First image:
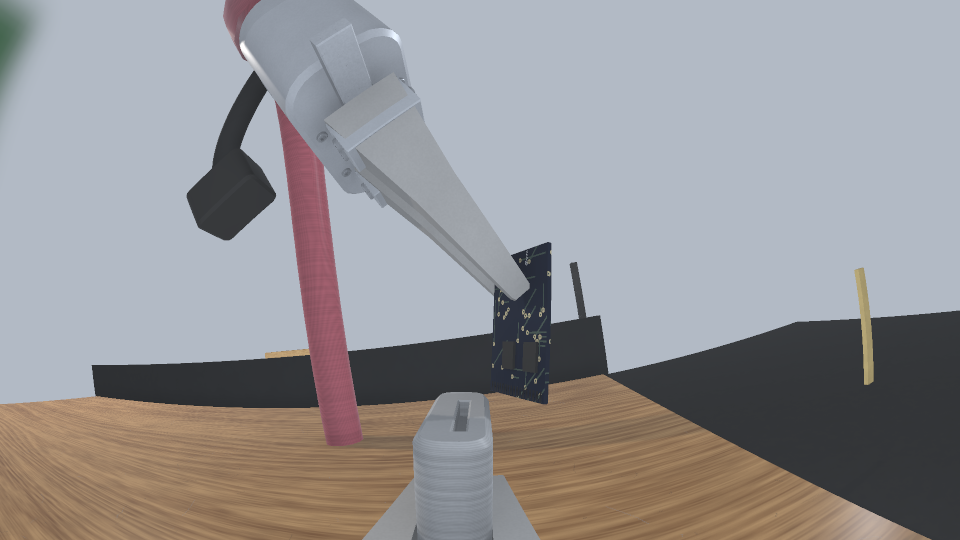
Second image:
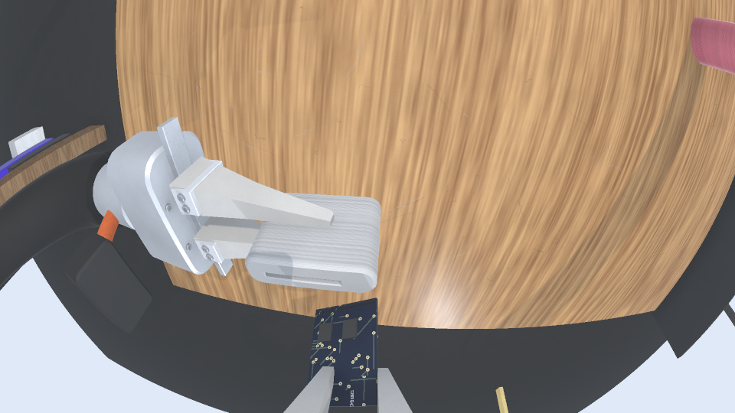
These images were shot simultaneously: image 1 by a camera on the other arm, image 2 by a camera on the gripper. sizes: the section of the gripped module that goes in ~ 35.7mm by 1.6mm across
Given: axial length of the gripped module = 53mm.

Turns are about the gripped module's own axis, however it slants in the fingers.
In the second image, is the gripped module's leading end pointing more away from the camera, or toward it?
away
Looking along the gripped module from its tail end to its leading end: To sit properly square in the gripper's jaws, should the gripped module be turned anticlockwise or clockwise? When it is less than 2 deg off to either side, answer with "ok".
clockwise
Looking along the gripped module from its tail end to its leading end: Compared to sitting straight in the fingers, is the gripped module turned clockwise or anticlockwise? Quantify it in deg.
anticlockwise, 25 deg
